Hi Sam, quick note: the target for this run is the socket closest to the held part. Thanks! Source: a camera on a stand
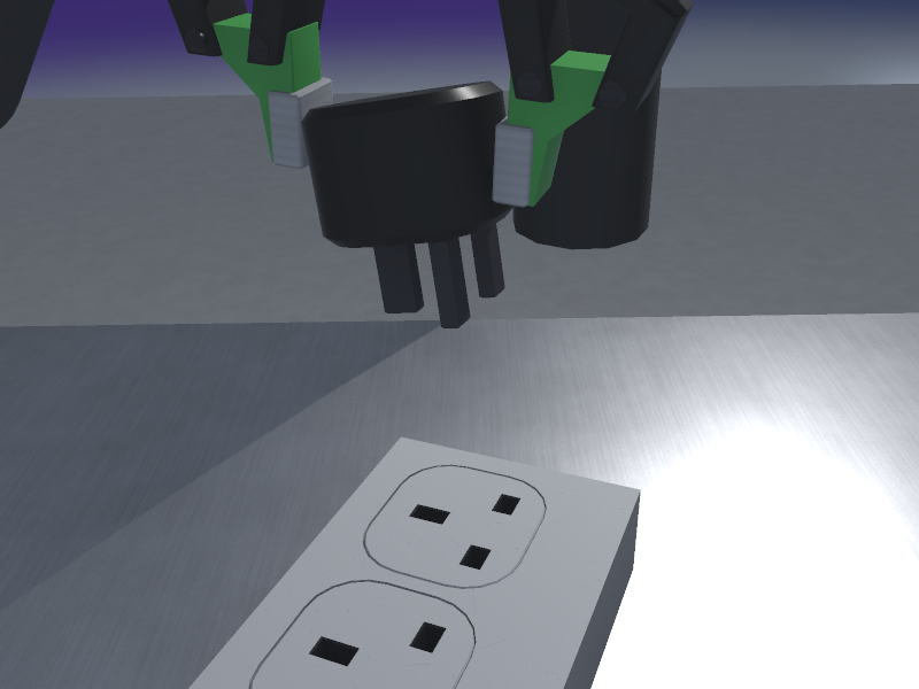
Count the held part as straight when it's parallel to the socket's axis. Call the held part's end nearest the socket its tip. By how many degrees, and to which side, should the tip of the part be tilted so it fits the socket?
7.1° to the left

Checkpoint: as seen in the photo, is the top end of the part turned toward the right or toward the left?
left

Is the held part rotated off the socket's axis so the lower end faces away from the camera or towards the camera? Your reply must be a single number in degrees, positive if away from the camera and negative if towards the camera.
-10.4

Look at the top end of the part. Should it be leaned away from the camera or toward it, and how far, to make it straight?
Toward the camera, 10.4 degrees

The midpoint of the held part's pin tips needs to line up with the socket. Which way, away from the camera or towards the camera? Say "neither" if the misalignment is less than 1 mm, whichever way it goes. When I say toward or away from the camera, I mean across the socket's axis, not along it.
away

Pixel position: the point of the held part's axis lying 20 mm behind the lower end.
(421, 220)

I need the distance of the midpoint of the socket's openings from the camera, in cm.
23.5 cm

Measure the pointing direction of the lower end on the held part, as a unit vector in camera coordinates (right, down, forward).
[0.14, 0.94, 0.29]

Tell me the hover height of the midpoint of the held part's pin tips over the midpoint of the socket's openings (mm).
61.4

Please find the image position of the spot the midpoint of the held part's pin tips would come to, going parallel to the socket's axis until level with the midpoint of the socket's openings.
(442, 530)

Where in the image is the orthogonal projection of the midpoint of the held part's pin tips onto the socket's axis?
(451, 302)

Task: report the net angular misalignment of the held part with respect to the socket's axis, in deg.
12.5

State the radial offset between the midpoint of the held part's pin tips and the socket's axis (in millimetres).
5.2
